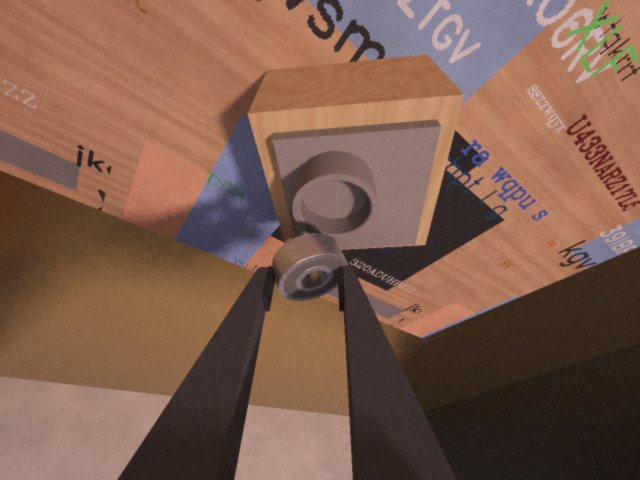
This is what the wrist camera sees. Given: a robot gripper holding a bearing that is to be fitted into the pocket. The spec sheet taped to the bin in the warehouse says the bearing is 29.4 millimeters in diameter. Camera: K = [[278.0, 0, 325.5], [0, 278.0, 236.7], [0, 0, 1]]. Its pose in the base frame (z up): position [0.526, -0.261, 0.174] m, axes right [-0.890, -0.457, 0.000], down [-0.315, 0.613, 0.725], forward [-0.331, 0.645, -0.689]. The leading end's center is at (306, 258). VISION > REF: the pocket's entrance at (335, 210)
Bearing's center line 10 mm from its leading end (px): (313, 276)
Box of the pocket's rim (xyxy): [300, 181, 370, 235]
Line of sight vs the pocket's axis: 41°
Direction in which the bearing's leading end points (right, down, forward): [-0.34, -0.69, 0.64]
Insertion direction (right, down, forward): [0.00, -0.72, 0.69]
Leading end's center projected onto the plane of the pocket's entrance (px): (307, 232)
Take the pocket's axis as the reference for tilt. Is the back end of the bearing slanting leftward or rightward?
It slants rightward.
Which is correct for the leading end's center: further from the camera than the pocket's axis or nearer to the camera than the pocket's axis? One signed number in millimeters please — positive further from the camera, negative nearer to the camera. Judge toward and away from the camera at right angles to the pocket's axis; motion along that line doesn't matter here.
13.7
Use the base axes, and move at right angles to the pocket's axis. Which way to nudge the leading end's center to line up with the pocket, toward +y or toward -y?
-y
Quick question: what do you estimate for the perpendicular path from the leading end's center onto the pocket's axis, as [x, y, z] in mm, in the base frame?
[-4.9, -17.5, 0.0]
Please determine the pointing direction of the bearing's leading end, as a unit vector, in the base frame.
[0.30, 0.14, -0.94]
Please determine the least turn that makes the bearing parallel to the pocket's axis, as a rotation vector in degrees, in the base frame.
[-8, 18, 0]
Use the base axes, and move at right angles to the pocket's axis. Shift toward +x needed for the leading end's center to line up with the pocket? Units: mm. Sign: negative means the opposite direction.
-4.9
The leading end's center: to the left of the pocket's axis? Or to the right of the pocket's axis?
Left
